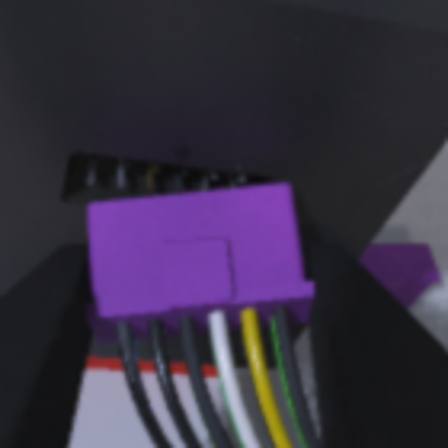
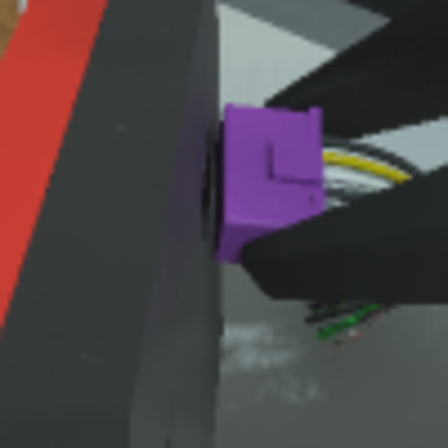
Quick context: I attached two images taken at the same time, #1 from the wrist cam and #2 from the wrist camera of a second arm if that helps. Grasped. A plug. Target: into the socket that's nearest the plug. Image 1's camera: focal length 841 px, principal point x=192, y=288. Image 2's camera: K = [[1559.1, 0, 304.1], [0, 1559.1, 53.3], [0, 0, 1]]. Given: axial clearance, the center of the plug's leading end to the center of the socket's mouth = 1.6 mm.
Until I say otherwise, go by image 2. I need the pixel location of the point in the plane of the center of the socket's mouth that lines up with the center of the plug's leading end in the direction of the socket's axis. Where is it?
x=209, y=180

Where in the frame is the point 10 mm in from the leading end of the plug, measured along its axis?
x=277, y=186

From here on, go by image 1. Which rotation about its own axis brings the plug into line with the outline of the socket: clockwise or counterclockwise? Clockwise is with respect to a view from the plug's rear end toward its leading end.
clockwise

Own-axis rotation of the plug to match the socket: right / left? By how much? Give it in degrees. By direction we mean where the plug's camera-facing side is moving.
17 degrees right

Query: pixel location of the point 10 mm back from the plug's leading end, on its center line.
x=197, y=274

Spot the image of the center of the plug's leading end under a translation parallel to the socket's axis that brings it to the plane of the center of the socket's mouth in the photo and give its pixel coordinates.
x=189, y=200

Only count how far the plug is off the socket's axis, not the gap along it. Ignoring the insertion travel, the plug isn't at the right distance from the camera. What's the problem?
It's too far from the camera.

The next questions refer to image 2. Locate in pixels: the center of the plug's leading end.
x=219, y=180

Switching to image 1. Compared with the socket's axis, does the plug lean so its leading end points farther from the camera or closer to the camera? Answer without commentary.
closer

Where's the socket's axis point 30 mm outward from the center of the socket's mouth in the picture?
x=174, y=385

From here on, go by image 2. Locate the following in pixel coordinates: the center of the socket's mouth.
x=208, y=182

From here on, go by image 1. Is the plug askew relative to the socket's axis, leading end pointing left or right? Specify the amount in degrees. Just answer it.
3 degrees left

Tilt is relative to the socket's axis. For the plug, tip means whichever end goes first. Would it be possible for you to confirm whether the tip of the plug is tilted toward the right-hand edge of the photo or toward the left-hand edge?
It is tilted toward the left-hand edge.

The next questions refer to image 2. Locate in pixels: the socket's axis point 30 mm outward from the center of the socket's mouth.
x=387, y=184

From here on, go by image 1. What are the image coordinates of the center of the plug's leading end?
x=190, y=209

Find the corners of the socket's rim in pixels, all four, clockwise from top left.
x=70, y=151, x=277, y=177, x=252, y=224, x=60, y=202

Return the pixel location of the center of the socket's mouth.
x=167, y=190

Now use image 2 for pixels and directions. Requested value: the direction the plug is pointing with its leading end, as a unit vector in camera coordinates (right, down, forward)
[-0.98, -0.12, -0.15]

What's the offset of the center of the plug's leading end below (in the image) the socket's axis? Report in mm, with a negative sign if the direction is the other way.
0

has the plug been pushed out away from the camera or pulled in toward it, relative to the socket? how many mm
pushed out away from the camera, 4 mm

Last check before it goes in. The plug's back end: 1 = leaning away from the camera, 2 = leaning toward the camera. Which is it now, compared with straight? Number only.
1

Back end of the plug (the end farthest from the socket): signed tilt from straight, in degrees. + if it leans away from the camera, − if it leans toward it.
9°
